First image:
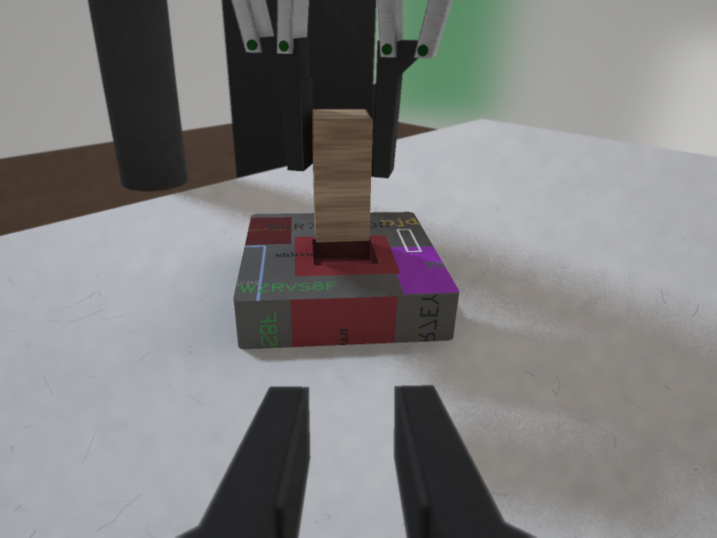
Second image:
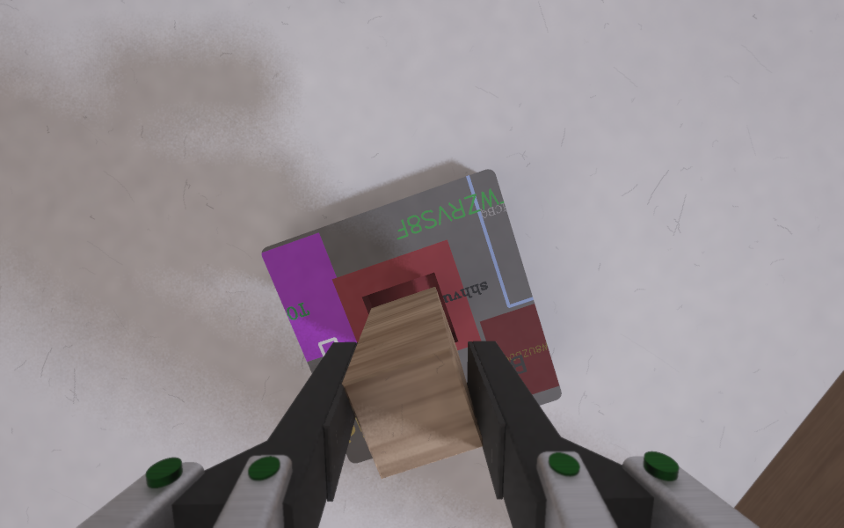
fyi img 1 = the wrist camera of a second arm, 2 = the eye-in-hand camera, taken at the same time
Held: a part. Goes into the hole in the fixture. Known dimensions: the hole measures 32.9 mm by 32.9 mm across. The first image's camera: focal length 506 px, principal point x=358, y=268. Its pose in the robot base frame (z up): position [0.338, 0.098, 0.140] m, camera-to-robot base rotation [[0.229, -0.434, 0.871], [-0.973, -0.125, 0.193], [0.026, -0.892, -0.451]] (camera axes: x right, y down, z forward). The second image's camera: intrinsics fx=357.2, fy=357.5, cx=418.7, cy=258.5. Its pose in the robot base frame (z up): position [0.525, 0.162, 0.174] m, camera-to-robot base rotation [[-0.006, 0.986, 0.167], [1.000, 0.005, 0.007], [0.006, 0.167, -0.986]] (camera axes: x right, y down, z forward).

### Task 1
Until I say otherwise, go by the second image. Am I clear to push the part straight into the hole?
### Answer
Yes. It's lined up and straight, so push it straight in.
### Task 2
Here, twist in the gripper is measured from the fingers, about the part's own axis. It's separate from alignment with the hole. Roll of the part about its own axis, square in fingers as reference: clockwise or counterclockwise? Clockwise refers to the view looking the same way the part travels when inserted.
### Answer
counterclockwise
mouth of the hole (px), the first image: x=343, y=250
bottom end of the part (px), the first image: x=340, y=231
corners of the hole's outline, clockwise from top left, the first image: x=312, y=239, x=370, y=238, x=378, y=263, x=313, y=265
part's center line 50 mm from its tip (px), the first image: x=340, y=135
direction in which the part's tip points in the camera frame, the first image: [-0.02, 0.89, 0.45]
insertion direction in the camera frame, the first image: [-0.03, 0.89, 0.45]
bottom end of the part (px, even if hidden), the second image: x=414, y=327
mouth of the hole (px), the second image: x=410, y=319
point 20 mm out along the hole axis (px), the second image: x=409, y=337
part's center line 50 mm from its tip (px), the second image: x=414, y=393
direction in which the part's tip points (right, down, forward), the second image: [-0.01, -0.16, 0.99]
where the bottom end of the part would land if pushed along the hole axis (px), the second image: x=414, y=318
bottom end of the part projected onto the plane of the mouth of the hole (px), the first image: x=340, y=250
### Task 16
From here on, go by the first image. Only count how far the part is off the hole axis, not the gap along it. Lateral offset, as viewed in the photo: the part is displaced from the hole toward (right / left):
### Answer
Left
